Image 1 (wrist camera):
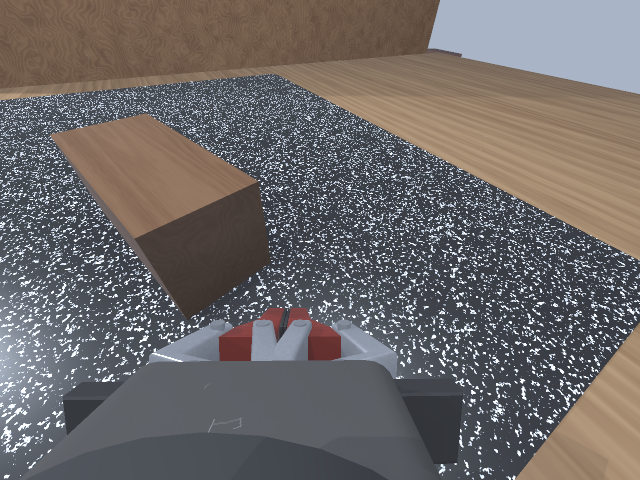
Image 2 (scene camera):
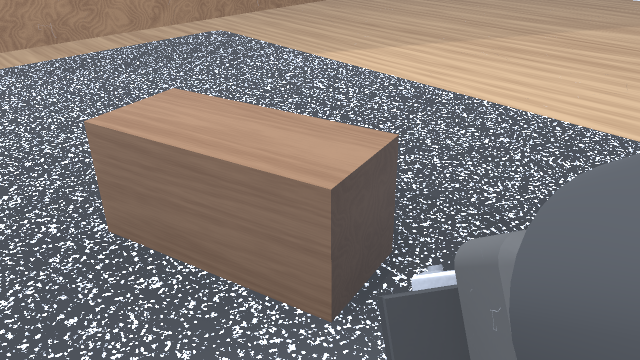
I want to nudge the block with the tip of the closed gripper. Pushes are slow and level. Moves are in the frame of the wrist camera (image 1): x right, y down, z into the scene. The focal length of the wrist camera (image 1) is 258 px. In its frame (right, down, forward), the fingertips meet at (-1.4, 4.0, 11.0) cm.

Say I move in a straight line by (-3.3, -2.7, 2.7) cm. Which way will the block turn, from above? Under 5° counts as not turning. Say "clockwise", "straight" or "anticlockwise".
straight
